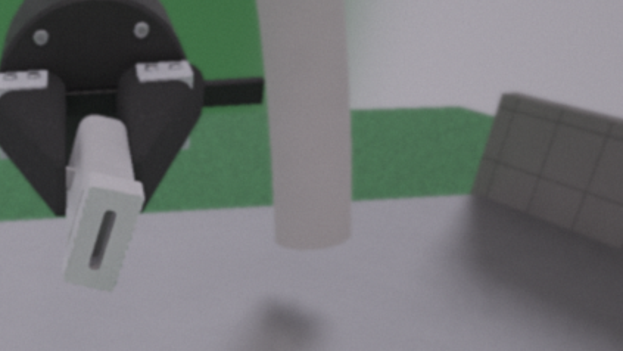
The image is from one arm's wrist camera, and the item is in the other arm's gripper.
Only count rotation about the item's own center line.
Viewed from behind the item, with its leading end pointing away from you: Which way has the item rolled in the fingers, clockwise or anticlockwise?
anticlockwise

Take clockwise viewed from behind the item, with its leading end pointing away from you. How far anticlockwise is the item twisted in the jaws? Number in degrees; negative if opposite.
16

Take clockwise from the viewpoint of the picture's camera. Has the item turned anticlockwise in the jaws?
no
